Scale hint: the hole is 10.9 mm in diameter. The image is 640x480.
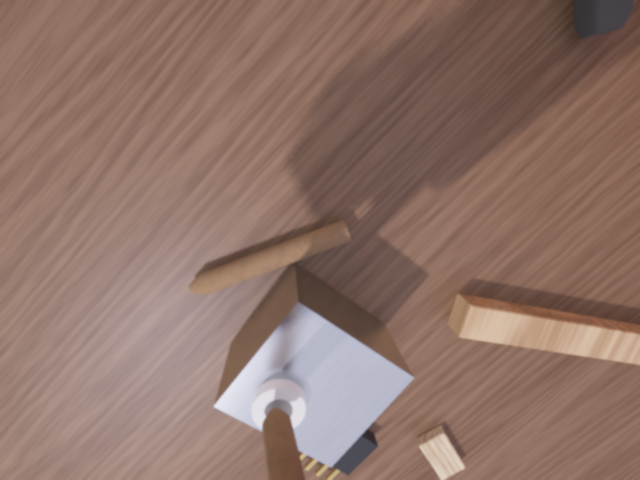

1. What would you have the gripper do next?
Tilt the gripped rod's rear end 8° left and 6° away from the camera, pivoting on its leading end. Shift the gripped rod 1 mm right and 2 mm away from the camera. Then guide it straight in.
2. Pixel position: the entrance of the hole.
(278, 411)
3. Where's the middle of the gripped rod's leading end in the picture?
(274, 412)
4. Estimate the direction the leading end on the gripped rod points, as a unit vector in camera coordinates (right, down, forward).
[-0.24, -0.18, 0.95]
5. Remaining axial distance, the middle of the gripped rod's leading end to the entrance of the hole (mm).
3 mm
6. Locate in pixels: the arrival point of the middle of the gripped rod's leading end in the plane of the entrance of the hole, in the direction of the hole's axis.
(274, 406)
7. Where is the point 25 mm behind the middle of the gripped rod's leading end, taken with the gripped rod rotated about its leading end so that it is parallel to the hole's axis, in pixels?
(272, 476)
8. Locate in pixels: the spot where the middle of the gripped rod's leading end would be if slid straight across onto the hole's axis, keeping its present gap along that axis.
(278, 417)
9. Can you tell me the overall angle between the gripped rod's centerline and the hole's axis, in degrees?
10°
